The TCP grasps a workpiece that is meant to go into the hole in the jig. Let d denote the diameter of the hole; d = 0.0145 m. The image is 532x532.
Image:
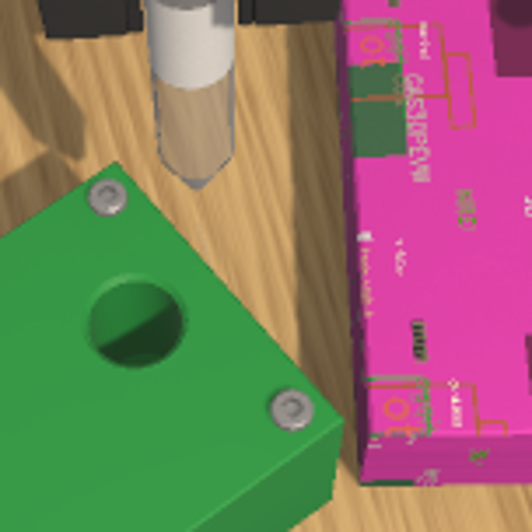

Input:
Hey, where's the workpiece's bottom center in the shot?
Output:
(197, 182)

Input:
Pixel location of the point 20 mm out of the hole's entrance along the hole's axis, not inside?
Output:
(125, 257)

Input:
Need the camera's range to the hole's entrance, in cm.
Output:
22.7 cm

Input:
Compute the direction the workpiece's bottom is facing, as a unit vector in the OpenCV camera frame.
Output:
[0.09, 0.41, 0.91]

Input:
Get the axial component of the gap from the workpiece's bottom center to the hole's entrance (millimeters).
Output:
19.7

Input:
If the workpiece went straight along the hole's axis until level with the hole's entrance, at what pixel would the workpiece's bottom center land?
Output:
(200, 248)

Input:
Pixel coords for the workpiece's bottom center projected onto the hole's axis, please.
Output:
(125, 258)

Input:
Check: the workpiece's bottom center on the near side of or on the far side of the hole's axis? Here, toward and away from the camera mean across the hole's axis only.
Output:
Far side

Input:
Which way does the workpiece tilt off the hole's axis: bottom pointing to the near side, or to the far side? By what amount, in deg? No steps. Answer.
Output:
0 degrees

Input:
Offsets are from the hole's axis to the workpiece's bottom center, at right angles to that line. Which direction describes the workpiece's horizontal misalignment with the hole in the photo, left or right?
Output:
Right

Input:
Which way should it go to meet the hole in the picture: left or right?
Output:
Left
